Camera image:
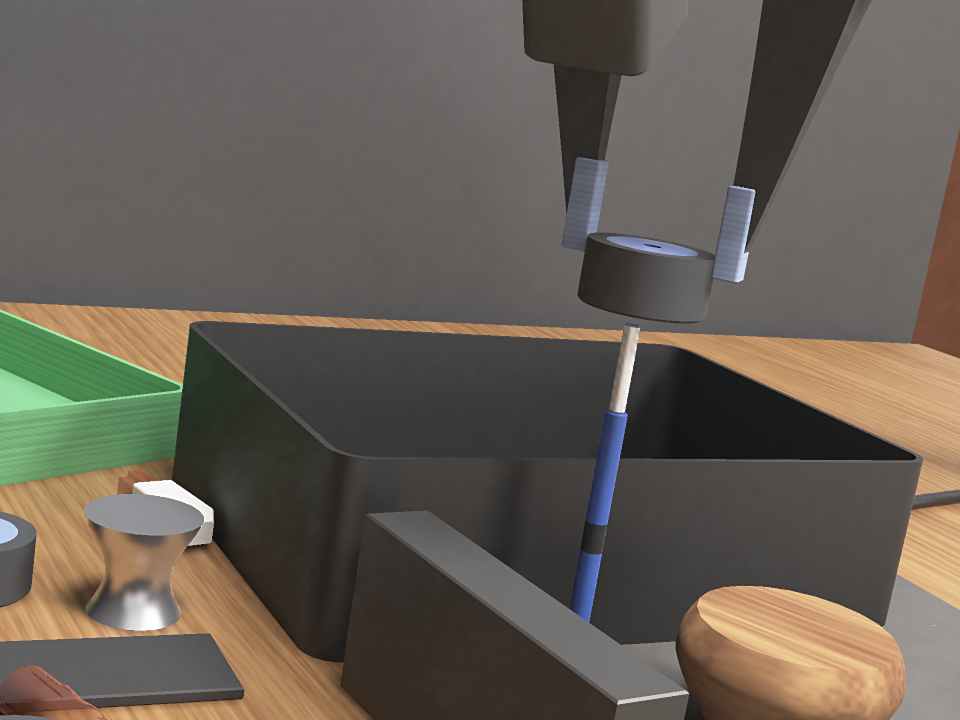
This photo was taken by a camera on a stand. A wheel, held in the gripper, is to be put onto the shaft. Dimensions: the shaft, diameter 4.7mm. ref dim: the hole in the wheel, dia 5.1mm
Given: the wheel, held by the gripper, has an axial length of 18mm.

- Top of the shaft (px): [632, 324]
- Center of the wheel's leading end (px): [640, 308]
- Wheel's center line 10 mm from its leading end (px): [647, 274]
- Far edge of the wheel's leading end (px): [642, 297]
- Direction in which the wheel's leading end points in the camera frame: [-0.16, 0.96, 0.22]
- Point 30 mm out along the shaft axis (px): [651, 223]
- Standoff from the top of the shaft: 4.9 mm
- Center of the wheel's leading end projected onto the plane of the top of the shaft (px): [637, 324]
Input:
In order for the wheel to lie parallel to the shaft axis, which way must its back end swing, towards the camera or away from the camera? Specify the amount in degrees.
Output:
0 deg
